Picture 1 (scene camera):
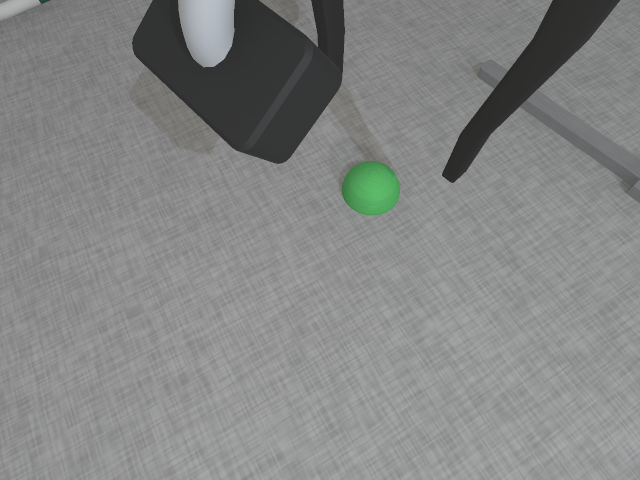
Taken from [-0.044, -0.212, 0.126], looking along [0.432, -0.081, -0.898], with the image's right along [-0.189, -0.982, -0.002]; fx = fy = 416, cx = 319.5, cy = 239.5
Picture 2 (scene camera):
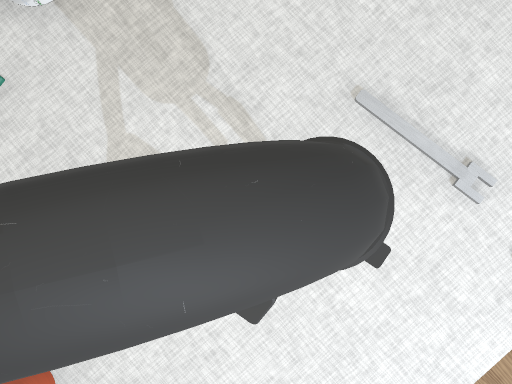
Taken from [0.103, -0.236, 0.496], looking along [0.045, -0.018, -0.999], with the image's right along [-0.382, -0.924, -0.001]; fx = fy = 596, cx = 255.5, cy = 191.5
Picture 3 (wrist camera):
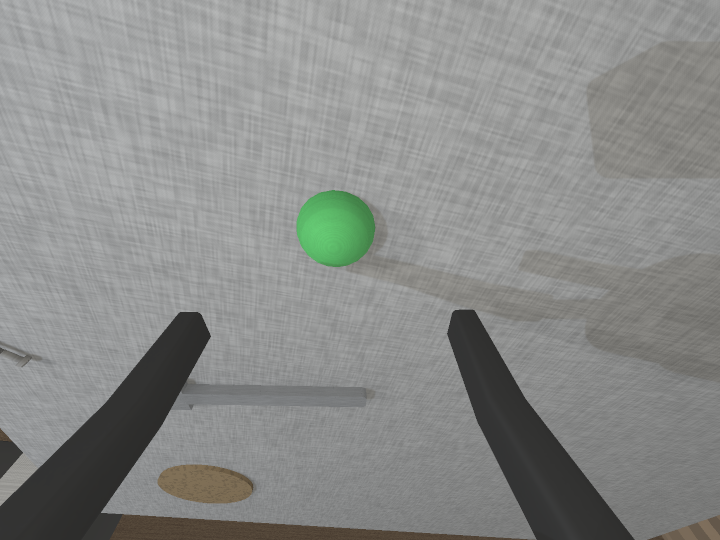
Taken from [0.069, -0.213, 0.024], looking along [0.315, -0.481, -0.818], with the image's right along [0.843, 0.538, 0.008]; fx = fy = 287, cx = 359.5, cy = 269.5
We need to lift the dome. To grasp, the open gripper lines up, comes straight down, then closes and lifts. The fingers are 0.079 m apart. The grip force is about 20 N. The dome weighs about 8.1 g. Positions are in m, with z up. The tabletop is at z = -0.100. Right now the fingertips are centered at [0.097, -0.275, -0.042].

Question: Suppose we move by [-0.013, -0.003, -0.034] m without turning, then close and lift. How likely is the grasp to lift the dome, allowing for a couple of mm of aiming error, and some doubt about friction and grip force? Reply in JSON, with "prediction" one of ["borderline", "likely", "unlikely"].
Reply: {"prediction": "unlikely"}

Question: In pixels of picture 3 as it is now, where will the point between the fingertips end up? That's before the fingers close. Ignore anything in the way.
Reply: [304, 257]

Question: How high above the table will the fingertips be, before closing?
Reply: 0.024 m

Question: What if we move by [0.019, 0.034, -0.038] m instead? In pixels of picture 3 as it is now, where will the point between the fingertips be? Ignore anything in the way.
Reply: [418, 221]

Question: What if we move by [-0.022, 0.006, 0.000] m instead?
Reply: [273, 284]

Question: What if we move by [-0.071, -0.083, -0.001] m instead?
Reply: [63, 383]

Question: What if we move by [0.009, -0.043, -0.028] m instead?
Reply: [307, 343]
